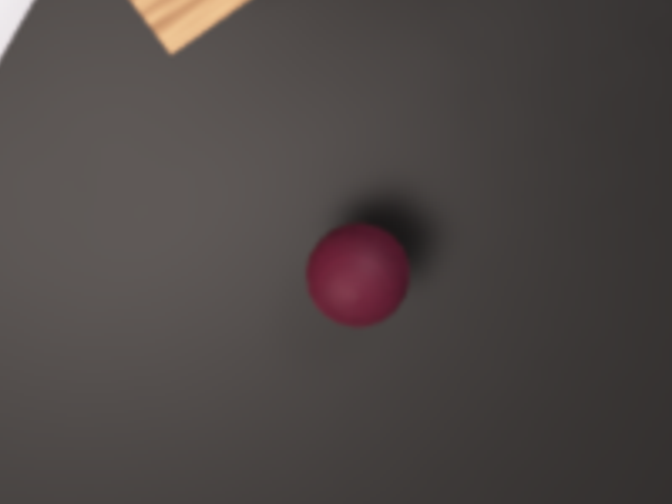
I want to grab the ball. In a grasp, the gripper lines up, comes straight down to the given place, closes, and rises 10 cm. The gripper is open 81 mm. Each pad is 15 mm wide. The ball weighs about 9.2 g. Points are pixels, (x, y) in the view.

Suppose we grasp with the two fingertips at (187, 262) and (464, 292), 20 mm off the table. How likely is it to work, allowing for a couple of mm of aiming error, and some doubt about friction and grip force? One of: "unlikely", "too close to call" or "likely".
too close to call
